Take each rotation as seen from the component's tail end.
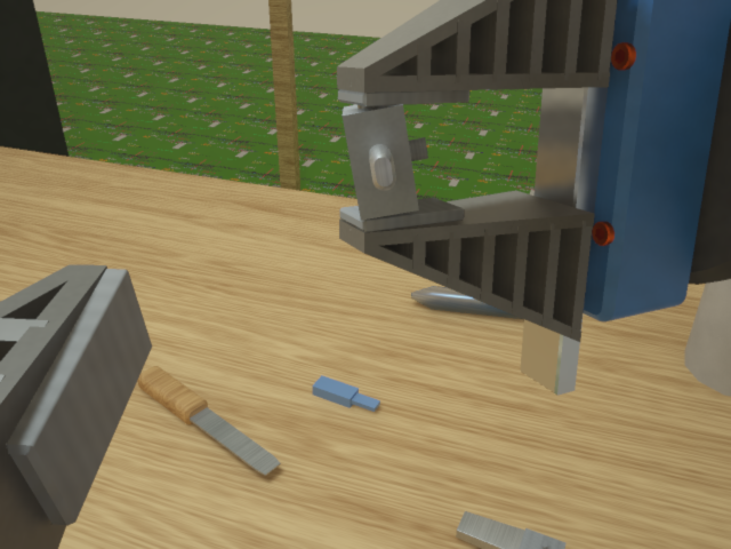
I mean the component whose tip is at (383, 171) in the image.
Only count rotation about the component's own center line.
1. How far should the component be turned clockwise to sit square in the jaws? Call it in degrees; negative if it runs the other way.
-9.7
